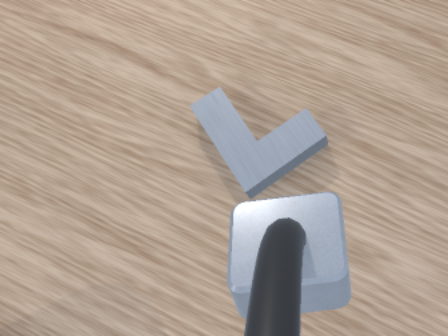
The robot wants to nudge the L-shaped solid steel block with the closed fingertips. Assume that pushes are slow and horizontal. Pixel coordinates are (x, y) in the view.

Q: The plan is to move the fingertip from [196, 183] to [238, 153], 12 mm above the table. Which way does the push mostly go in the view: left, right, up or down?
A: right

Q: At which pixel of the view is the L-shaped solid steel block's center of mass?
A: [255, 142]

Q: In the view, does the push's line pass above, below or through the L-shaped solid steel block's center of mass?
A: Through it

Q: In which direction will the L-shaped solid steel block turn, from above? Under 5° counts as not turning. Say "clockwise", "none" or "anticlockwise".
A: none
